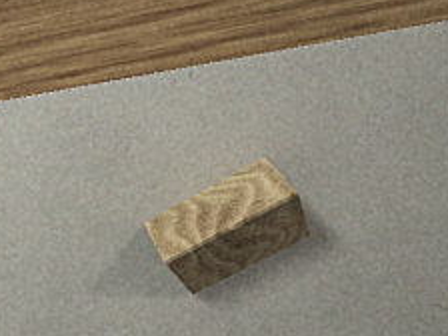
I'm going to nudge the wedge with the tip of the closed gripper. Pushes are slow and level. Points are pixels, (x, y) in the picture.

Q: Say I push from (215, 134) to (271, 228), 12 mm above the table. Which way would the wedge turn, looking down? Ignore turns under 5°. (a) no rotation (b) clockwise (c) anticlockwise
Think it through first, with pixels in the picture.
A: In the picture, it goes mostly down.
The center of mass is at (228, 230).
The push's line passes right of the center of mass.
Pushing down, right of the center of mass, turns it clockwise.
Answer: b
